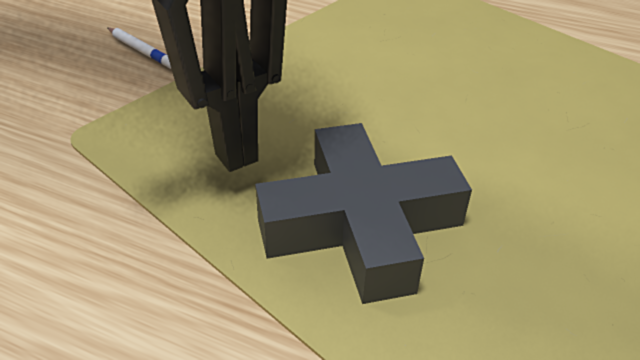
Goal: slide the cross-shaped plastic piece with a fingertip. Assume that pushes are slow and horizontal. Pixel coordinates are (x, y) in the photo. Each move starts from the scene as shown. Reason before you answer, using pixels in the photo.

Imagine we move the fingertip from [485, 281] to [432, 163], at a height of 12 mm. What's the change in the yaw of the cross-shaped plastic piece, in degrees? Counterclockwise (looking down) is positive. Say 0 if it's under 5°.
Center of mass: [362, 205]
Looking along the push, its line passes 48 mm right of the center of mass.
Pushing on the right turns it counterclockwise.
Answer: 40

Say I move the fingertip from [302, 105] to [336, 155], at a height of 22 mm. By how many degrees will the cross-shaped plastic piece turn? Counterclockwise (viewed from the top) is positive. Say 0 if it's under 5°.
Center of mass: [362, 205]
Looking along the push, its line passes 1 mm right of the center of mass.
That leaves almost no lever to turn it.
Answer: 0

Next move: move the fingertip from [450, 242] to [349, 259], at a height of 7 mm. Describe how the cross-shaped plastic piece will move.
Center of mass: [362, 205]
Looking along the push, its line passes 29 mm left of the center of mass.
Pushing on the left turns it clockwise.
Answer: It slides, and turns clockwise by about 35° (seen from above).

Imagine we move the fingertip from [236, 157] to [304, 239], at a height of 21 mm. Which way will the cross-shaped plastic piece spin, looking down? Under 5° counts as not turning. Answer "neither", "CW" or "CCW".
Center of mass: [362, 205]
Looking along the push, its line passes 42 mm right of the center of mass.
Pushing on the right turns it counterclockwise.
Answer: CCW

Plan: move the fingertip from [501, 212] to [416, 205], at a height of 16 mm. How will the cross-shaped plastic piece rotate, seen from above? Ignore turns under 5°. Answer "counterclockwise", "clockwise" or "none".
Center of mass: [362, 205]
Looking along the push, its line passes 1 mm right of the center of mass.
The fingertip meets that side 46° from head-on, so it slides along it, and the force ends up right of the center of mass.
That turns it counterclockwise.
Answer: counterclockwise

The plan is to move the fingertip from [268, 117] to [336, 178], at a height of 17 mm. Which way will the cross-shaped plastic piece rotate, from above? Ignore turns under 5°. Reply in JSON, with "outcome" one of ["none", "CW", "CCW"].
Center of mass: [362, 205]
The line of the push goes through the center of mass.
The fingertip meets that side 66° from head-on, so it slides along it, and the force ends up left of the center of mass.
That turns it clockwise.
Answer: {"outcome": "CW"}
